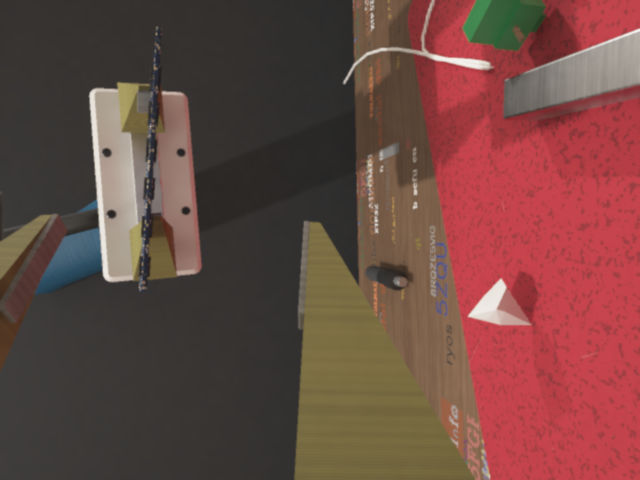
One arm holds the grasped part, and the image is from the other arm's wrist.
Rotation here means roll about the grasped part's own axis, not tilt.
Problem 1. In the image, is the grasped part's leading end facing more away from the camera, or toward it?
toward
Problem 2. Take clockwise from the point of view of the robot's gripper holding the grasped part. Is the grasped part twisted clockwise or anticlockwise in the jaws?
anticlockwise
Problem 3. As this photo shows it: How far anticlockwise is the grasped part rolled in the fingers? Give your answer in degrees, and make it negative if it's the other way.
-7.4
